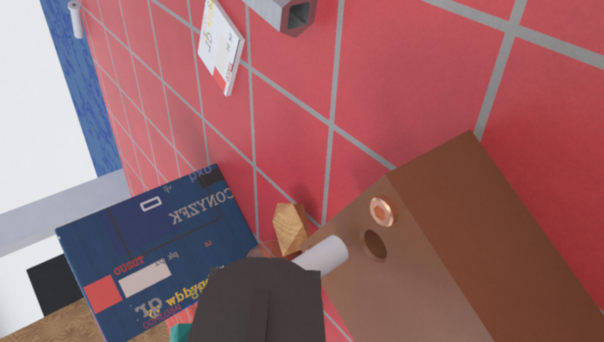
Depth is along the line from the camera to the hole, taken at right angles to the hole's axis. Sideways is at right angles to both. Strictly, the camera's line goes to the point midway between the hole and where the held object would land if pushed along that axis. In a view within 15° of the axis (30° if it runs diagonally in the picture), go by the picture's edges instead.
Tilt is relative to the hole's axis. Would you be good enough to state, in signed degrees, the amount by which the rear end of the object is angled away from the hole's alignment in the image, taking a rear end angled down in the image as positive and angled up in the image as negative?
+3°
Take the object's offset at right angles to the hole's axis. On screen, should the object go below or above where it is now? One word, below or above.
below
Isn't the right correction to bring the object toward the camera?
Yes
